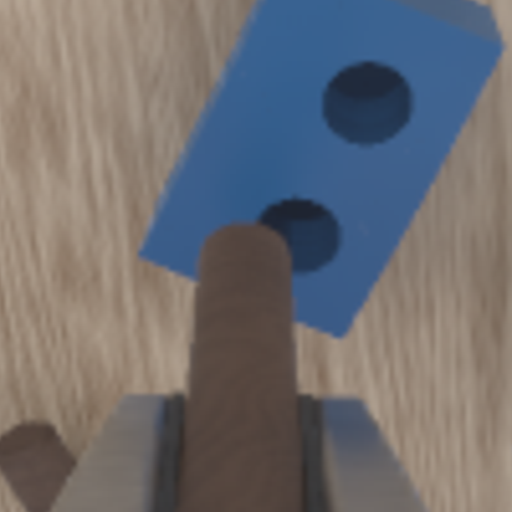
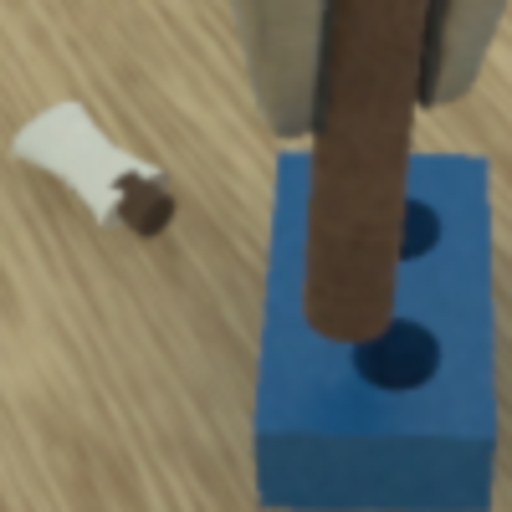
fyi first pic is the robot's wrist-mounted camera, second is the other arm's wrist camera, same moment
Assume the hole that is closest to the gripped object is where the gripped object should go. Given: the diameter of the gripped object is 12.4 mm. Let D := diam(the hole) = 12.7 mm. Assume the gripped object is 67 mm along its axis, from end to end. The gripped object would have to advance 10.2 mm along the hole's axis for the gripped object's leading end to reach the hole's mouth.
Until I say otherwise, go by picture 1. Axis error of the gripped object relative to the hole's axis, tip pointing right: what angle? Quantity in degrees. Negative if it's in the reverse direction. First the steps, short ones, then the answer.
Tip at (244, 257)
50 mm back along its center line: (241, 473)
If it were straight, that would be at (205, 474)
The difference has a component of 34.9 px right
At about 10.01 px/mm, that's 34.9 / 10.01 = 3.5 mm
Its back end leans asin(3.5 / 50) = 4° that way, so its tip points left
Final answer: -4

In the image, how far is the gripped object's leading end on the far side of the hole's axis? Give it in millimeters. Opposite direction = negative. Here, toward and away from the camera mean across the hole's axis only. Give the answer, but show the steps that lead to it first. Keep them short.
Picture 1: tip at (244, 257), hole at (297, 236)
Picture 2: tip at (347, 313), hole at (396, 354)
Let g be the gap along the axis, d the offset away from picture 1's camera, and s the offset to the right in picture 1
s ≈ -6.8 mm
In picture 1 it looks 3.5 mm out along the axis: 0.46 g + 0.89 d + 0.04 s = 3.5
In picture 2 it looks 5.3 mm out along the axis: 0.6 g - 0.76 d + 0.24 s = 5.3
Solving: g = 10.2 mm, d = -1.0 mm
Final answer: -1.0
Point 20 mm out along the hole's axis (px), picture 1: (290, 304)
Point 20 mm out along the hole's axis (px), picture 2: (398, 262)
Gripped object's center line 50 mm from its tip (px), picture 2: (370, 39)
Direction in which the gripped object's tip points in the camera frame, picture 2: [-0.07, 0.76, 0.65]
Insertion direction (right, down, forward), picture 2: [-0.01, 0.73, 0.68]
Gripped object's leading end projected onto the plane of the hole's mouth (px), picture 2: (347, 359)
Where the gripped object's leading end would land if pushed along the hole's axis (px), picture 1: (250, 224)
